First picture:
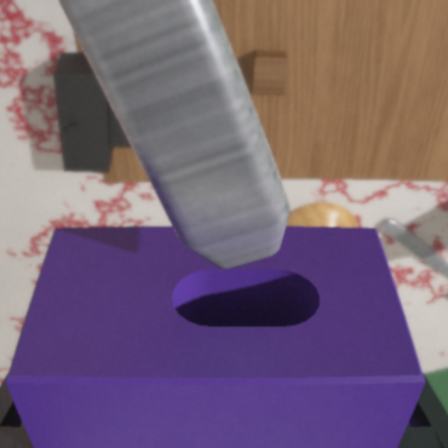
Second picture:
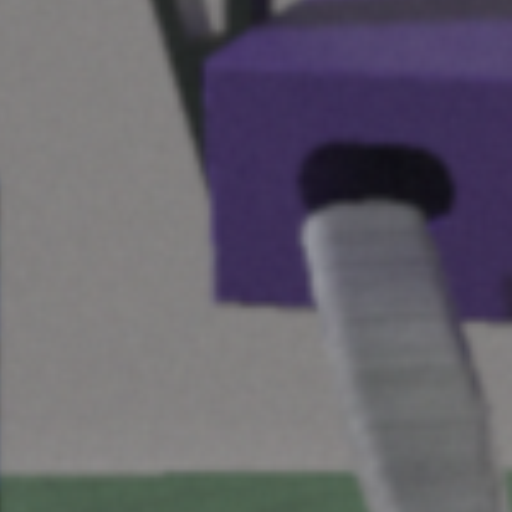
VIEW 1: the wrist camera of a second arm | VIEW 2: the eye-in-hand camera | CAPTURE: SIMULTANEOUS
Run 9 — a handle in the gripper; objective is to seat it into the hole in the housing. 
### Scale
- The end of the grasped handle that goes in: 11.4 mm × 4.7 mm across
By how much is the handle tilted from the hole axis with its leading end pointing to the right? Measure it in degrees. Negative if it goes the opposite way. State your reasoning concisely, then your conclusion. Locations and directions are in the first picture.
Leading end at [247, 254]
20 mm back along its center line: [169, 74]
If it were straight, that would be at [255, 64]
The difference has a component of 86.8 px to the left
At about 12.14 px/mm, that's 86.8 / 12.14 = 7.1 mm
Its tail end leans asin(7.1 / 20) = 21° that way, so its leading end points to the right
Answer: 21
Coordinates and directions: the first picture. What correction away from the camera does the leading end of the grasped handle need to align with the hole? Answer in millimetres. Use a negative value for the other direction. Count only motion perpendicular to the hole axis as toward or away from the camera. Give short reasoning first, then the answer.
The first picture: leading end at [247, 254], hole at [246, 296]
The second picture: leading end at [362, 218], hole at [375, 187]
Let g be the gap along the axis, d the offset away from the first picture's camera, and s the offset to the right in the first picture
s ≈ 0.0 mm
In the first picture it looks 4.3 mm out along the axis: 0.73 g + 0.68 d = 4.3
In the second picture it looks 1.1 mm across the axis (right is positive): 0.63 d - 0.78 s = 1.1
Solving: g = 4.3 mm, d = 1.7 mm
Answer: -1.7
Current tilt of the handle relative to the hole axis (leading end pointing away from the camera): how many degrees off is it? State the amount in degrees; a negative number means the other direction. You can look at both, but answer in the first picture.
-2
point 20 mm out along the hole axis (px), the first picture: [254, 119]
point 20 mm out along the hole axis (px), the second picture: [313, 251]
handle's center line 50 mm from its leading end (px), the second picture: [424, 448]
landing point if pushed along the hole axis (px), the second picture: [375, 205]
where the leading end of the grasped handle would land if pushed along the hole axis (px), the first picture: [246, 285]
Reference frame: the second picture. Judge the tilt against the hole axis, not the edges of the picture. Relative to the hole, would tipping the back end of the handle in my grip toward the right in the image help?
No
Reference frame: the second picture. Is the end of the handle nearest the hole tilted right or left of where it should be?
left
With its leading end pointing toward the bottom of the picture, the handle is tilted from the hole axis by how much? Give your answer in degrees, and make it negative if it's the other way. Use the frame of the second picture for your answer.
-3
